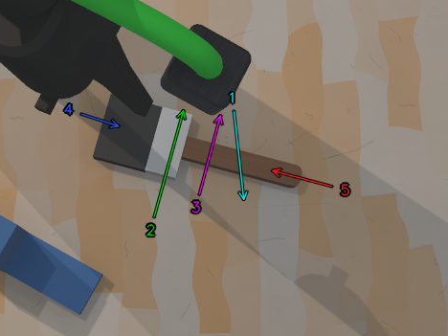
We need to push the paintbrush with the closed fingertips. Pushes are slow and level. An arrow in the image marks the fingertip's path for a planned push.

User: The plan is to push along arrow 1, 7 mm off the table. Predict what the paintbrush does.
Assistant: It slides, and turns clockwise by about 25° (seen from above).
